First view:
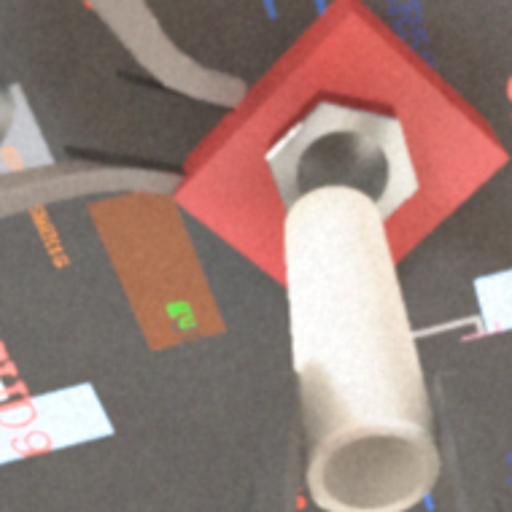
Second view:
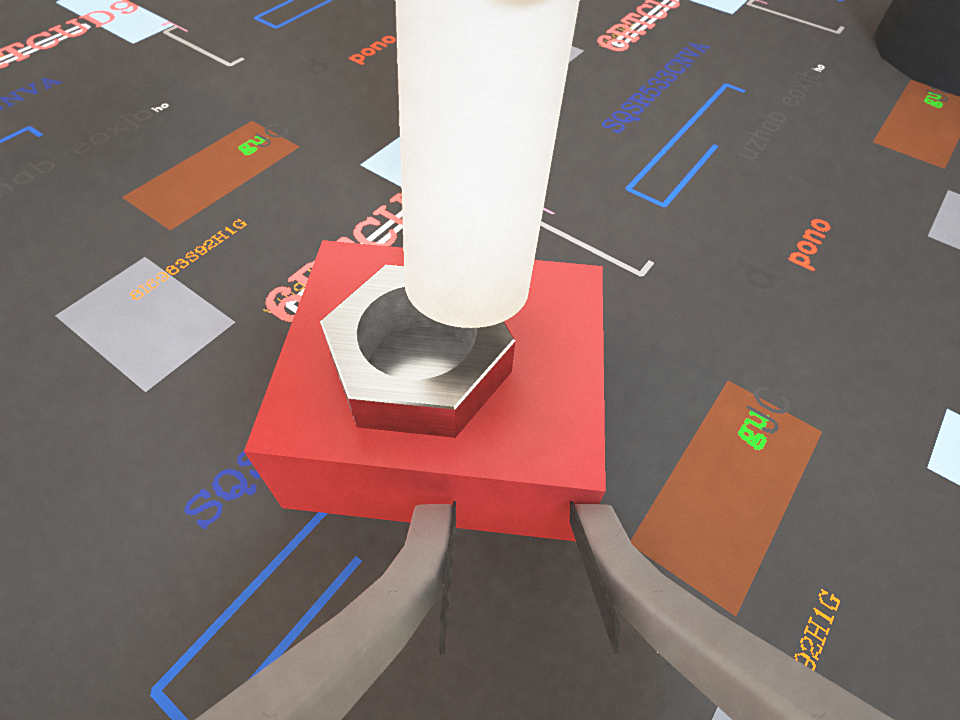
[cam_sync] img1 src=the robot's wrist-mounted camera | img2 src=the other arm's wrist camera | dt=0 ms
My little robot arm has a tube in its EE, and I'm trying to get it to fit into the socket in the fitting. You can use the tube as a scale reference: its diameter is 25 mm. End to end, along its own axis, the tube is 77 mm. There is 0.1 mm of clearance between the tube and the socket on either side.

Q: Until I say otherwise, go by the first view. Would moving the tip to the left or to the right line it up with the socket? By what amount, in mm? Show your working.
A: Tip at [333, 228], socket at [343, 174]
Gap along the axis ≈ 9.9 mm
Pushed straight in, it lands at [331, 211]
Its miss has a component of 14.3 px to the left
Scale that way ≈ 3.7 px/mm
Offset = 14.3 / 3.7 = 3.9 mm
Answer: Right, 3.9 mm
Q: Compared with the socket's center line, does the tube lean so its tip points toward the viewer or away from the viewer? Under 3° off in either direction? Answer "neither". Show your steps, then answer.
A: Tip at [333, 228]
50 mm back along its center line: [356, 363]
If it were straight, that would be at [340, 342]
The difference has a component of 23.3 px away from the viewer
At about 4.07 px/mm, that's 23.3 / 4.07 = 5.7 mm
Its back end leans asin(5.7 / 50) = 7° that way, so its tip points toward the viewer
Answer: Toward
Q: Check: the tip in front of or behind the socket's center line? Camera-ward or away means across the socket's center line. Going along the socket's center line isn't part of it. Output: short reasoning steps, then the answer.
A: The first view: tip at [333, 228], socket at [343, 174]
The second view: tip at [467, 283], socket at [416, 329]
Let g be the gap along the axis, d the offset away from the first view's camera, and s the offset to the right in the first view
s ≈ -3.9 mm
In the first view it looks 13.7 mm out along the axis: 0.41 g + 0.91 d + 0.02 s = 13.7
In the second view it looks 8.2 mm out along the axis: 0.62 g + 0.43 d + 0.66 s = 8.2
Solving: g = 10.0 mm, d = 10.6 mm
Answer: Behind
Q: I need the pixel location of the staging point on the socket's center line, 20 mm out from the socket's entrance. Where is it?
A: [346, 207]
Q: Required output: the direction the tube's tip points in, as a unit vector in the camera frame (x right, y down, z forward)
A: [-0.11, -0.46, 0.88]
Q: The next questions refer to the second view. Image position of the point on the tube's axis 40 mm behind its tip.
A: [481, 83]
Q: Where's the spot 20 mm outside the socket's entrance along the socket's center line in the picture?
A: [409, 262]
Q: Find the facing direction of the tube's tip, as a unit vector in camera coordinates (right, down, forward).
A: [-0.07, 0.67, 0.74]
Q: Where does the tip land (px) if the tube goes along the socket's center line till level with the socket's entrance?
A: [467, 314]
